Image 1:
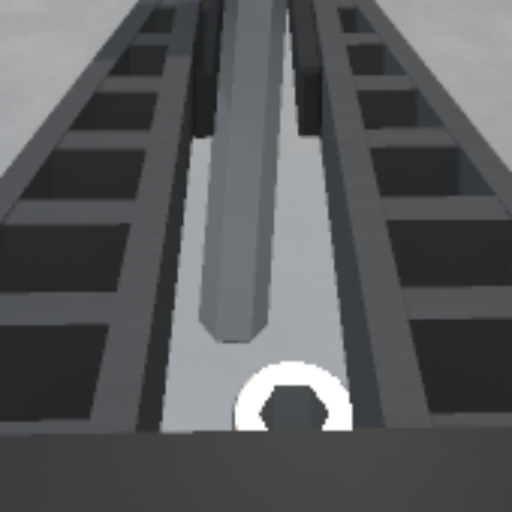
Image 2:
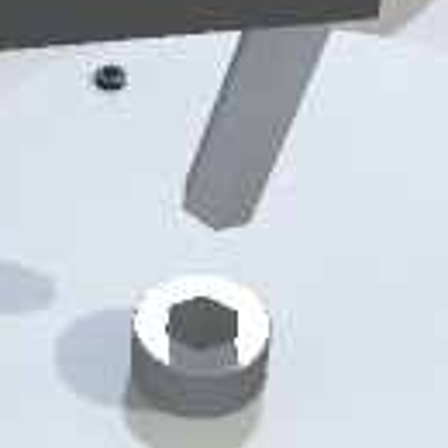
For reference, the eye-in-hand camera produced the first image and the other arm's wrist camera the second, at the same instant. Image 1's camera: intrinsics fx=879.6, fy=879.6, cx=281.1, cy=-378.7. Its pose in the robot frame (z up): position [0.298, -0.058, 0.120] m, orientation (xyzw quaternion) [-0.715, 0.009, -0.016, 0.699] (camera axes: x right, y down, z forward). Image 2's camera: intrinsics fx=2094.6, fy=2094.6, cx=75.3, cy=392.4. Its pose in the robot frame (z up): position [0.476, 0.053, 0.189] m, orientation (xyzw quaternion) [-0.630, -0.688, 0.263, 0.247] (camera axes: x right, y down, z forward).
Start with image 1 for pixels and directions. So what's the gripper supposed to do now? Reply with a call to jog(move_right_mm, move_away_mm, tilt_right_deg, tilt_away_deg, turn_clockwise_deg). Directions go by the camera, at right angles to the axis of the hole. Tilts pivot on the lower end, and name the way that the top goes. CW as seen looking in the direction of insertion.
jog(8.1, -0.5, -3, -12, 0)
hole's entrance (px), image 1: (294, 413)
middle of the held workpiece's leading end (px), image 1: (232, 327)
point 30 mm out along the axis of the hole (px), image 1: (296, 187)
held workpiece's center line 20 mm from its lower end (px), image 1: (244, 159)
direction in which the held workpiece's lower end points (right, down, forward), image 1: [-0.07, 0.98, -0.19]
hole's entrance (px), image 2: (202, 322)
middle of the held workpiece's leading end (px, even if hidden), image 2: (216, 205)
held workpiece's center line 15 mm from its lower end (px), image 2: (252, 114)
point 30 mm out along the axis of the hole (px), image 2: (216, 125)
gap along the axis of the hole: 0.011 m
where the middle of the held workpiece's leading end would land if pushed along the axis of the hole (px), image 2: (210, 274)
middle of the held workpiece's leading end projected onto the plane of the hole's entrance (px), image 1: (232, 410)
